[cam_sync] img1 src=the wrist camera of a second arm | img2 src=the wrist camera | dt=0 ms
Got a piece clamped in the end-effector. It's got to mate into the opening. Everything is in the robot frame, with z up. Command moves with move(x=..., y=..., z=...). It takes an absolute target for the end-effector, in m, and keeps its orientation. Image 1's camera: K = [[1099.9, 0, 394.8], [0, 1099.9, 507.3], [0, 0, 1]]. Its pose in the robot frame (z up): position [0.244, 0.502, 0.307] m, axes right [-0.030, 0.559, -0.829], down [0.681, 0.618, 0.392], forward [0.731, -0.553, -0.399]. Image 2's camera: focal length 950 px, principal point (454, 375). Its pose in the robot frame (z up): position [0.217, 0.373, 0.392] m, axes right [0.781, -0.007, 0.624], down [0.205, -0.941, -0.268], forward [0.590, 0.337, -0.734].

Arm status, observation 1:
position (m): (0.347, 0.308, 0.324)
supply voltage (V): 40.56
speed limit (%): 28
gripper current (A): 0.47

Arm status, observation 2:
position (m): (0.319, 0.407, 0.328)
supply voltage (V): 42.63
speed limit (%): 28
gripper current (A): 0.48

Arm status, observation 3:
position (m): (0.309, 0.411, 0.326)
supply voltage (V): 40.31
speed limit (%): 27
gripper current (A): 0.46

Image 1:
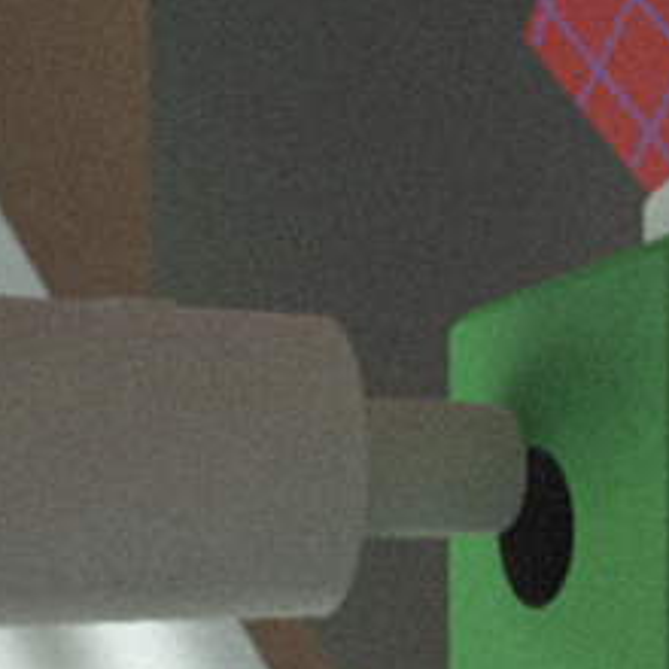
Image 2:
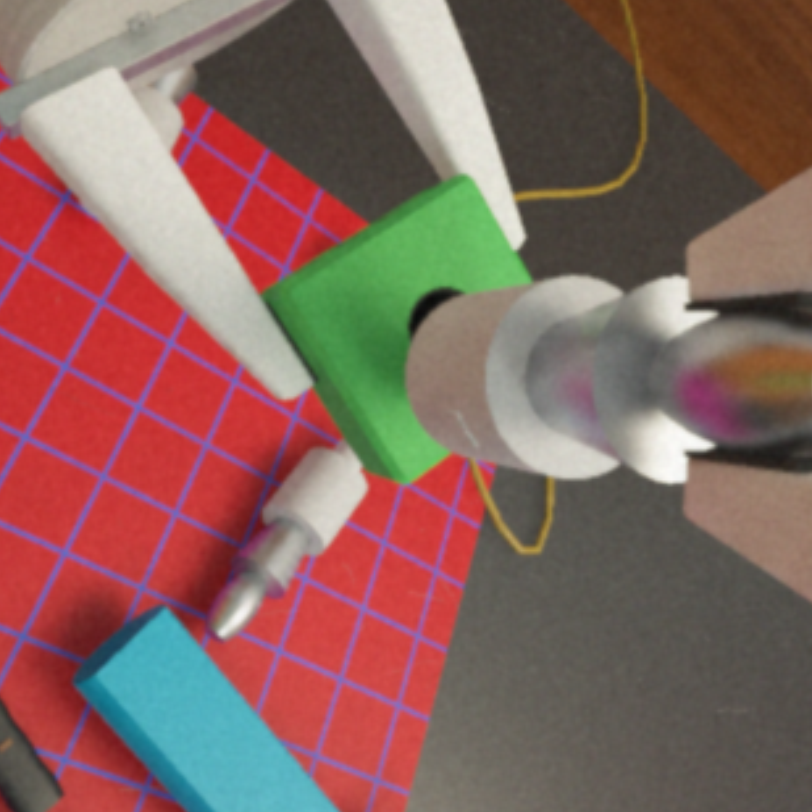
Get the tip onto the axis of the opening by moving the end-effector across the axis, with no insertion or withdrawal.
move(x=0.308, y=0.420, z=0.329)
